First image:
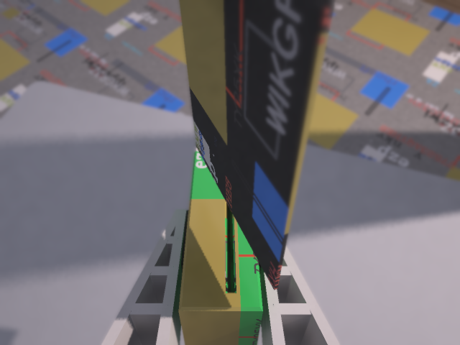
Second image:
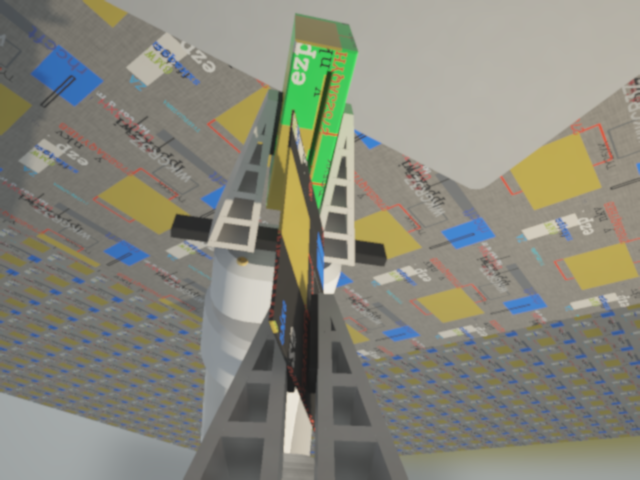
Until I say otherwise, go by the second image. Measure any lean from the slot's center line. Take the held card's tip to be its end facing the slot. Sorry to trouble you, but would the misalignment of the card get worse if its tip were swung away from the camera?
No
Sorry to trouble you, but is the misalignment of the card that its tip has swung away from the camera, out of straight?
No
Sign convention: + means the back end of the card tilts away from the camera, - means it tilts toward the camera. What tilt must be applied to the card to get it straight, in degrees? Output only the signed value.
-4
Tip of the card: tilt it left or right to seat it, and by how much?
Left by 3°
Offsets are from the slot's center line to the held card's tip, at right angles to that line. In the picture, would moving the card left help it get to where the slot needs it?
No
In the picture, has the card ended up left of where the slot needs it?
Yes
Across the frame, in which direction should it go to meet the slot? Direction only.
right
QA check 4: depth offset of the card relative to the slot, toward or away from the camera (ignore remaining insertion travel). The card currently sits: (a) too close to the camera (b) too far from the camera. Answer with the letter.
b
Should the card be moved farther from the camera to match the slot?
No
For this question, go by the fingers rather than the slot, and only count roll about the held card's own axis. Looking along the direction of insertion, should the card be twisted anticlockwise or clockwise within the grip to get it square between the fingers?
clockwise
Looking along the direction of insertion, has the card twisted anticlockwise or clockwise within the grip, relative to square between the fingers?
anticlockwise
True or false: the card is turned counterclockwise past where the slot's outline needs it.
True
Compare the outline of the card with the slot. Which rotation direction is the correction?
Clockwise
